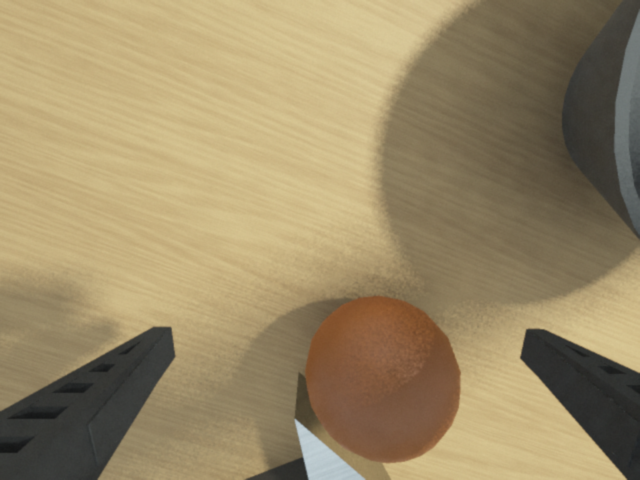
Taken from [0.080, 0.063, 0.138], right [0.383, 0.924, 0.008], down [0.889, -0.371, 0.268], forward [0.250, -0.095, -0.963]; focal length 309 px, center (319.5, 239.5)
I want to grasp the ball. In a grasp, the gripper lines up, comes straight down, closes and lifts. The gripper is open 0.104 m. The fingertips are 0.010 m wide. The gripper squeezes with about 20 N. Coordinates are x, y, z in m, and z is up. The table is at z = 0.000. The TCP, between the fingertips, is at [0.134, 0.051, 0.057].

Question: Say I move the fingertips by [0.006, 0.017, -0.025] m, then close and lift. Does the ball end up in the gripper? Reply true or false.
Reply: false
